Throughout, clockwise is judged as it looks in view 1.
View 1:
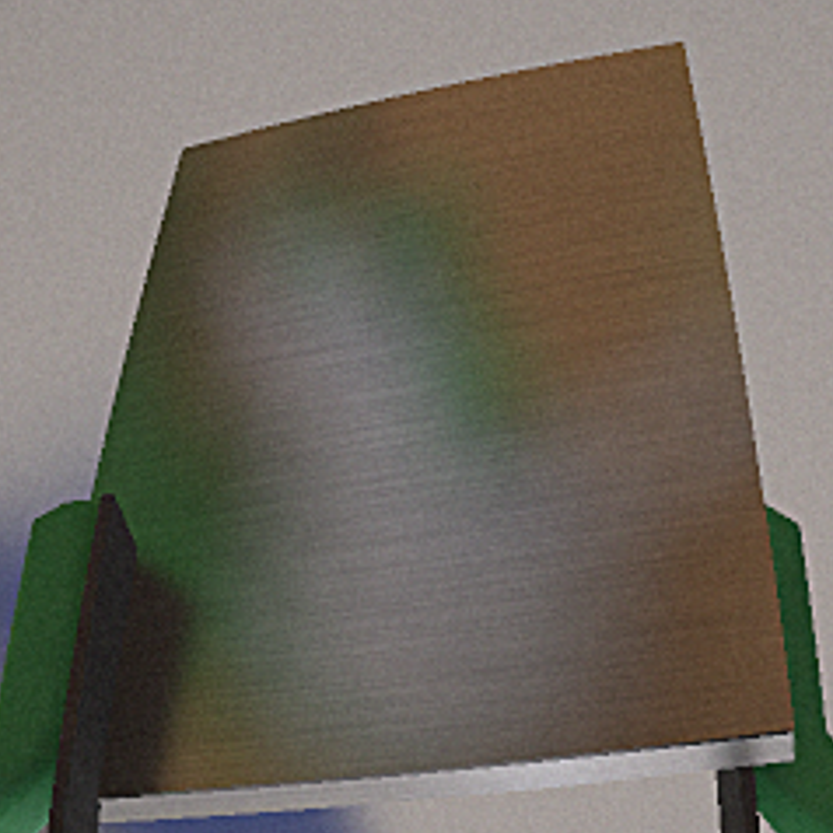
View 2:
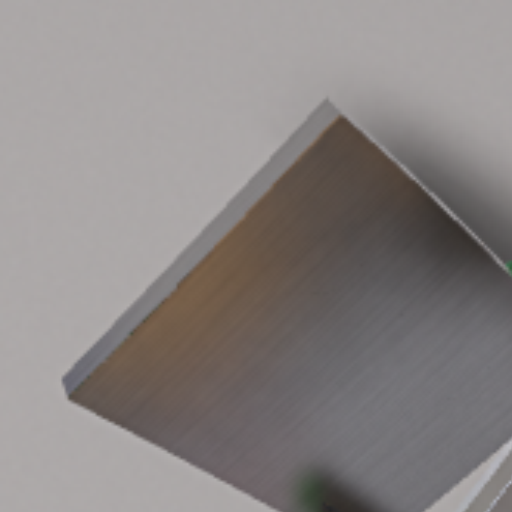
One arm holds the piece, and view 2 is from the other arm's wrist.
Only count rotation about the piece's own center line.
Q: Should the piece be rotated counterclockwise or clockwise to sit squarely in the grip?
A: clockwise
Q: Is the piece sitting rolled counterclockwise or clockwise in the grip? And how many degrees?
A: counterclockwise, 15°
